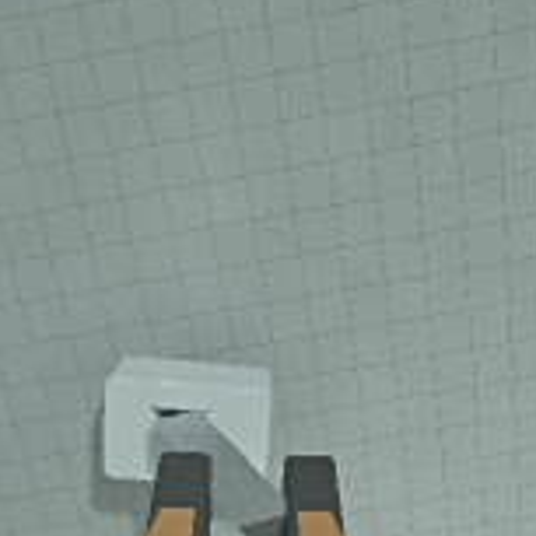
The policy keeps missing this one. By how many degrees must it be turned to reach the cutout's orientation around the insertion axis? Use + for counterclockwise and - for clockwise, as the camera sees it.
-12°
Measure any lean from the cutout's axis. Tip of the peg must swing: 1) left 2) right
2
